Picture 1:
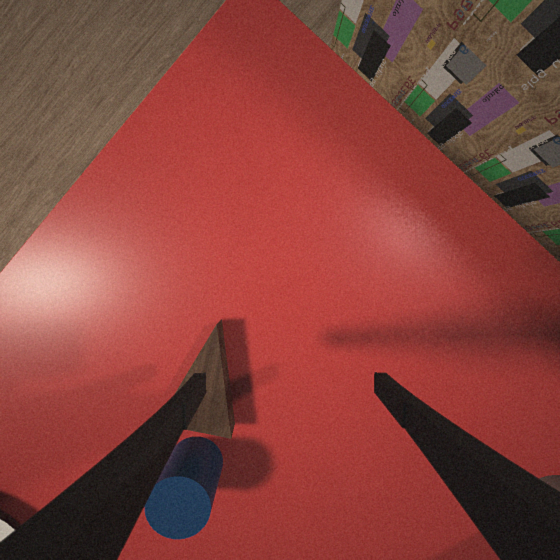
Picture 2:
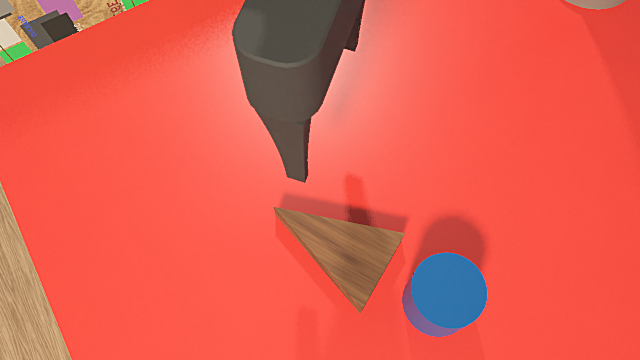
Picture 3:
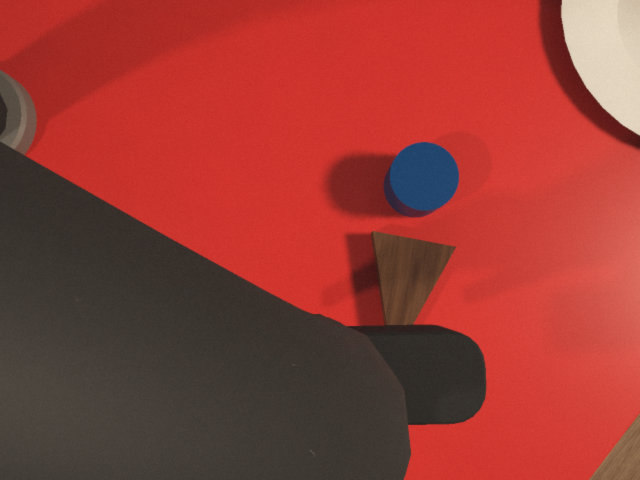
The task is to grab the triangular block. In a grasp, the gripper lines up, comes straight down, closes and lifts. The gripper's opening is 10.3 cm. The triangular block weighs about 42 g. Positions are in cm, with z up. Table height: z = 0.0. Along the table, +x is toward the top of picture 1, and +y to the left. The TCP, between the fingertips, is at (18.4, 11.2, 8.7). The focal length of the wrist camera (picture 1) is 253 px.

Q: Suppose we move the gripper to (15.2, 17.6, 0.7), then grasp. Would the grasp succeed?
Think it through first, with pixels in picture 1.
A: Open fingertips: (161, 378) and (272, 377)
Their height above the table: 0.7 cm
Way in: clear.
The fingers overlap it by 1.4 cm from their tips.
Width at the pads: 4.1 cm
Once gripped, the pads press on it about 20° from head-on.
Weight: about 42 g
Center of mass: (204, 390), 1.0 cm horizontally from the middle of where it's gripped
The pads can hold that.
Answer: Yes
